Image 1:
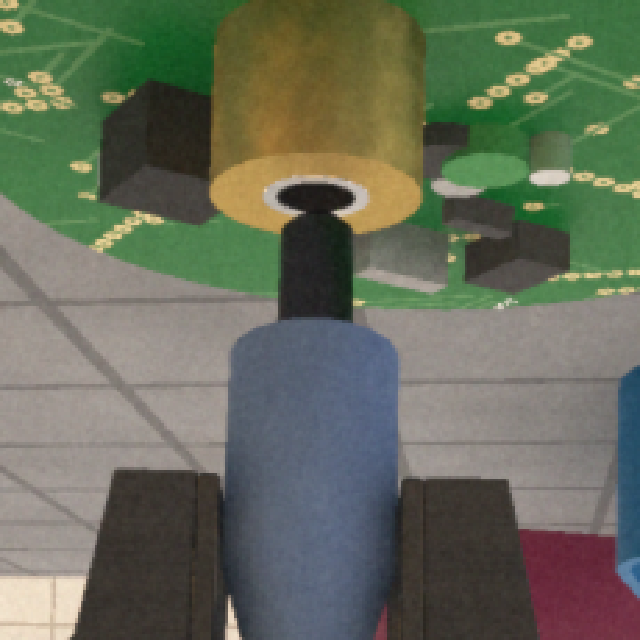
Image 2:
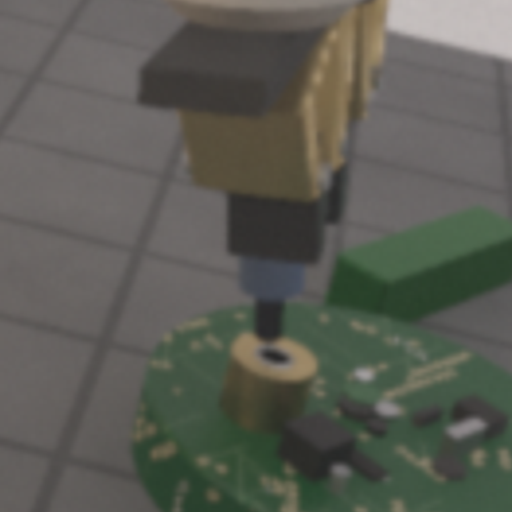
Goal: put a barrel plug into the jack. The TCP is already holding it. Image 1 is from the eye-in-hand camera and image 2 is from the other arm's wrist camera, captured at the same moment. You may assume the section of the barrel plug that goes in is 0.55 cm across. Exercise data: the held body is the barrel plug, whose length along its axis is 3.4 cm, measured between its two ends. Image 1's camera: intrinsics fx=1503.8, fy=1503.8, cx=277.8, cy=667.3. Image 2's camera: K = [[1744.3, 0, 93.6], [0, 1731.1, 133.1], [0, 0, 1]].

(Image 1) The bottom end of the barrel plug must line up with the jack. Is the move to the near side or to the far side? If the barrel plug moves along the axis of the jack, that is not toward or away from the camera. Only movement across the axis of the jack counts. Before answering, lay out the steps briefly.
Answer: Image 1: tip at (317, 224), jack at (315, 197)
Image 2: tip at (268, 339), jack at (274, 356)
Let g be the gap along the axis, d the offset away from image 1's camera, and s the offset to the right in image 1
s ≈ 0.2 mm
In image 1 it looks 1.9 mm out along the axis: 0.93 g + 0.38 d = 1.9
In image 2 it looks -2.0 mm across the axis (right is positive): 1.0 d + 0.1 s = -2.0
Solving: g = 2.9 mm, d = -2.0 mm
Answer: far side

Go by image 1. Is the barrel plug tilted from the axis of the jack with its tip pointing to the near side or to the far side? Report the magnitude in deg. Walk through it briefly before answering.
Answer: If it were straight, the barrel plug would be seen about 69° from end-on
It's seen about 58° from end-on
Its back end leans 69 - 58 = 11° to the near side, so its tip points to the far side
Answer: far side, 11°

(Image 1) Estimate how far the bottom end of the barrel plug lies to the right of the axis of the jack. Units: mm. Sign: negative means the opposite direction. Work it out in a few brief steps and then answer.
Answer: Tip at (317, 224), jack at (315, 197)
Gap along the axis ≈ 2.9 mm
Pushed straight in, it lands at (318, 186)
Its miss has a component of 2.8 px right
Scale that way ≈ 13.34 px/mm
Offset = 2.8 / 13.34 = 0.2 mm
Answer: 0.2
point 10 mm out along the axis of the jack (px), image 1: (312, 326)
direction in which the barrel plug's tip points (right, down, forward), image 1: [0.03, -0.96, 0.27]
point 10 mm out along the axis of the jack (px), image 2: (286, 310)
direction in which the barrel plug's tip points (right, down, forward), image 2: [-0.01, 0.94, 0.34]
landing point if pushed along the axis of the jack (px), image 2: (264, 352)

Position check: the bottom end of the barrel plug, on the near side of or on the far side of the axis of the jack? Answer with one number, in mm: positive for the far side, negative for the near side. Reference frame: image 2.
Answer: 0.4
